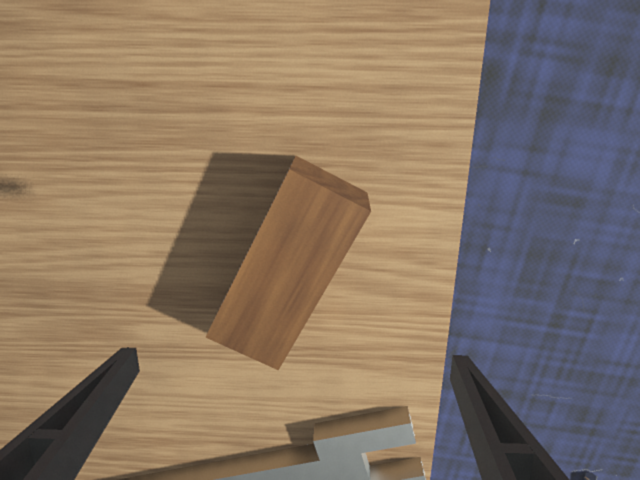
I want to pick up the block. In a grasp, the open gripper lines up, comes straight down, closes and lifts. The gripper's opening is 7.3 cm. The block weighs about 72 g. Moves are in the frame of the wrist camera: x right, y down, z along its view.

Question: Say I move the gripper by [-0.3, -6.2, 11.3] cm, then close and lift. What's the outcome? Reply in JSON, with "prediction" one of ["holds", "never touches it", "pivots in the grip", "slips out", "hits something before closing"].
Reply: {"prediction": "slips out"}

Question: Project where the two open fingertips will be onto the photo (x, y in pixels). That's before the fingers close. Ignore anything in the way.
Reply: [221, 168] and [377, 169]

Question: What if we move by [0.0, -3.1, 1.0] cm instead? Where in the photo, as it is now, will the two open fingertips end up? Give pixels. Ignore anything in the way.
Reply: [151, 230] and [438, 234]

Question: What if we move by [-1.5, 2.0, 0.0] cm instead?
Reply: [72, 444] and [384, 454]

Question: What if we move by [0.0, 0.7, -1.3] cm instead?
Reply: [114, 409] and [468, 419]

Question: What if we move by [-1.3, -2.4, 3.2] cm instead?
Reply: [134, 254] and [377, 258]

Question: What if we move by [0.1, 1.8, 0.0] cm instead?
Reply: [144, 437] and [457, 447]

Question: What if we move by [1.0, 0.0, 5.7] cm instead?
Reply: [227, 319] and [434, 323]

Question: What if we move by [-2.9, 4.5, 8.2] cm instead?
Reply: [143, 419] and [323, 425]
